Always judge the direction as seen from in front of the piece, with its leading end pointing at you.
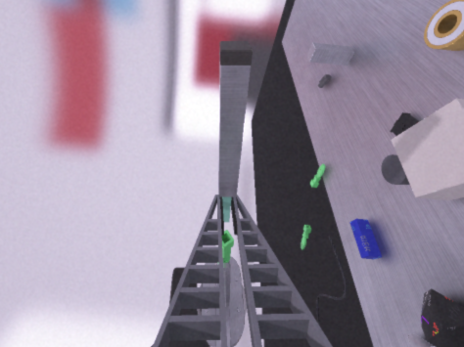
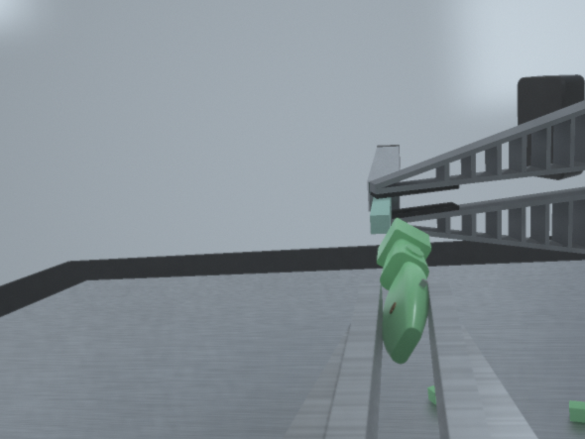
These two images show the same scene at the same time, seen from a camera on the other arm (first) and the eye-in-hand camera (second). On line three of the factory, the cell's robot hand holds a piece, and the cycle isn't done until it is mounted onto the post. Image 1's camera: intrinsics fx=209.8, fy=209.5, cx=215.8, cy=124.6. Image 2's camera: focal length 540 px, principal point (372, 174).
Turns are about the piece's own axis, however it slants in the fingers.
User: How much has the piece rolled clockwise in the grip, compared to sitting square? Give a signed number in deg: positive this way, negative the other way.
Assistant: -31

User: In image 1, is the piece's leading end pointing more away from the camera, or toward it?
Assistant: Toward
